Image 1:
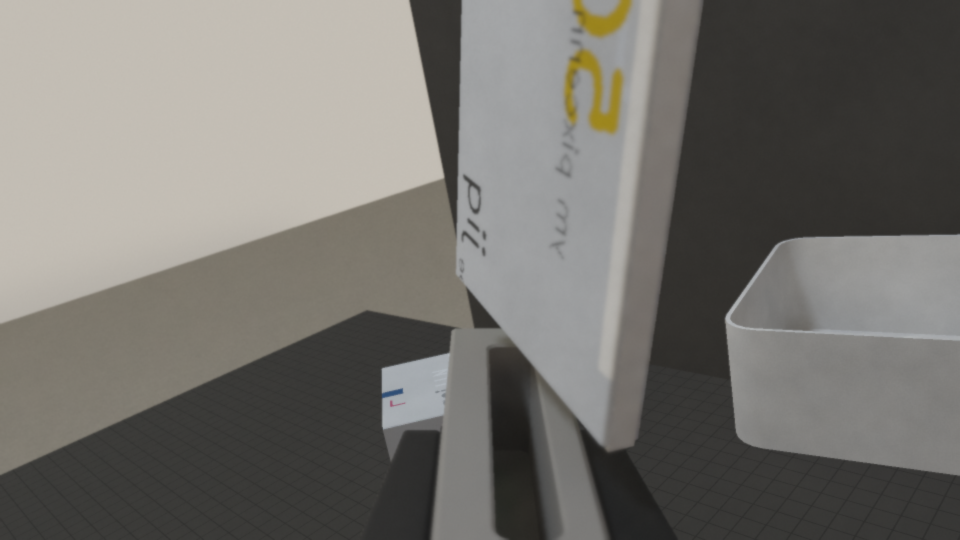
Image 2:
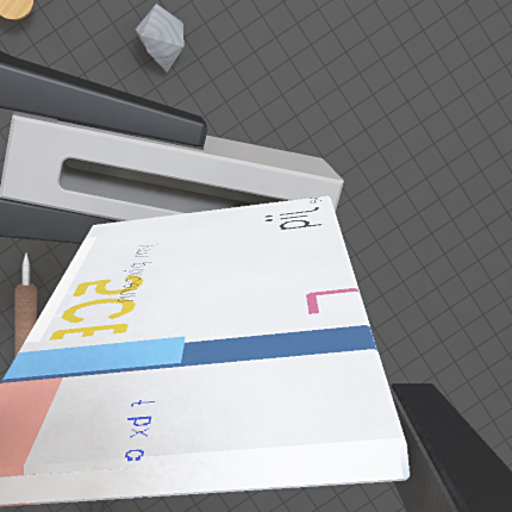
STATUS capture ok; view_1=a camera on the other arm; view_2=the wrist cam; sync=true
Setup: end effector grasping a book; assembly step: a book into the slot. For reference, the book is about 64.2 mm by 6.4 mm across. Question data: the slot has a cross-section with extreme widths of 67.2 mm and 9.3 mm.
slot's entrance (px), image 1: (517, 416)
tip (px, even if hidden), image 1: (529, 344)
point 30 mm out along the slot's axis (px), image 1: (520, 253)
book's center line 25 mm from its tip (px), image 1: (538, 216)
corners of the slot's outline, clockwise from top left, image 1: (488, 344), (530, 344), (566, 537), (495, 537)
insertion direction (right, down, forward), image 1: [0.00, 0.96, 0.28]
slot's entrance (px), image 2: (178, 196)
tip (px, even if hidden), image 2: (209, 221)
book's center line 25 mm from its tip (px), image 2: (204, 252)
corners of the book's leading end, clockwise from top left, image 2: (94, 227), (328, 198), (330, 214), (97, 242)
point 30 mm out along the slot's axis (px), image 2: (185, 229)
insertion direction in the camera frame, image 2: [0.00, -0.26, 0.96]
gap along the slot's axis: 10.3 mm
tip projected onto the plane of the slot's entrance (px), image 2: (206, 210)
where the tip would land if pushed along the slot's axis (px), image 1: (528, 395)
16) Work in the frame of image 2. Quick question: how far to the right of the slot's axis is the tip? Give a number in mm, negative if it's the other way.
6.6
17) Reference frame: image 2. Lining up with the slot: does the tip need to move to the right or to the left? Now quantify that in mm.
6.6 mm left
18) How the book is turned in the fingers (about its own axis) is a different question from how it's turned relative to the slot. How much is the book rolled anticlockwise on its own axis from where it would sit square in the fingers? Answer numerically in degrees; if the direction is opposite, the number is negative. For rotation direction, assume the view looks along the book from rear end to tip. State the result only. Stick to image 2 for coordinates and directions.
10
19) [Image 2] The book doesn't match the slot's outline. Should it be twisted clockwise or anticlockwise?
clockwise
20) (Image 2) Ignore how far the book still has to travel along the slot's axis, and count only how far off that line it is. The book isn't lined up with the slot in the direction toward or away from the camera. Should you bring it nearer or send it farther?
Nearer
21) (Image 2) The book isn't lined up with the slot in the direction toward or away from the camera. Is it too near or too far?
Too far
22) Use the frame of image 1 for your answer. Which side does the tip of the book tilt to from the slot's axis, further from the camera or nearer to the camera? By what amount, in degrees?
8° further
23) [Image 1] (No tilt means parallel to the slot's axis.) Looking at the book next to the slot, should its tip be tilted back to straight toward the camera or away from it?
Its tip should be tilted back toward the camera.
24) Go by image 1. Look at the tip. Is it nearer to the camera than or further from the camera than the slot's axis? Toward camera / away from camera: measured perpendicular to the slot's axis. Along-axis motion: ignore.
further
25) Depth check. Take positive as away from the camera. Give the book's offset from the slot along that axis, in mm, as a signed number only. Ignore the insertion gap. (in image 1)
+8.7
